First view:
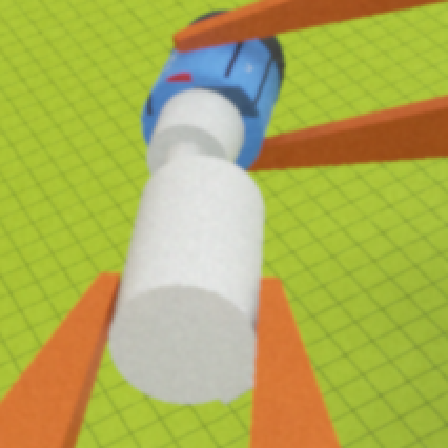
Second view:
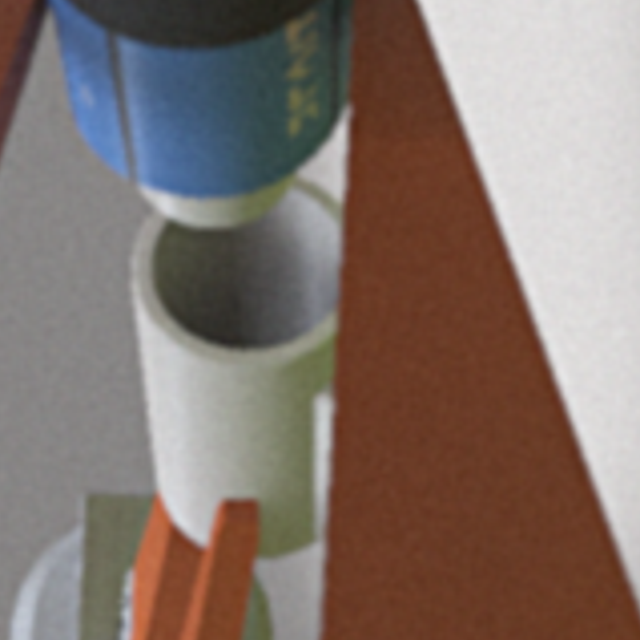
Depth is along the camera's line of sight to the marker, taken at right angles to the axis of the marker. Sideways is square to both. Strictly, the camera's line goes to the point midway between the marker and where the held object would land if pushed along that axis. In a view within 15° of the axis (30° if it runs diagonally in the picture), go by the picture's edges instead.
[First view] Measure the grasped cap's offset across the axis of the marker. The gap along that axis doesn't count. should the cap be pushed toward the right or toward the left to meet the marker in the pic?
toward the left
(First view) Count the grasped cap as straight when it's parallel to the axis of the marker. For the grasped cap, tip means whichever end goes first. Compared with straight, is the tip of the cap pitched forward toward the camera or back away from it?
The tip is pitched back away from the camera.
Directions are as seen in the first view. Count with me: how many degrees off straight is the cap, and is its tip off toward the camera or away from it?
2 degrees, away from the camera.
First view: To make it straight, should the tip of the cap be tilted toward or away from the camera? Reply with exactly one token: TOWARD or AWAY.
TOWARD
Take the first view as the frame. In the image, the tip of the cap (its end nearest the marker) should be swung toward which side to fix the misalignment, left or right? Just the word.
right
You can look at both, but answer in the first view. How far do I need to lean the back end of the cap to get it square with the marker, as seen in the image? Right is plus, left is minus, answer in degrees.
-6°
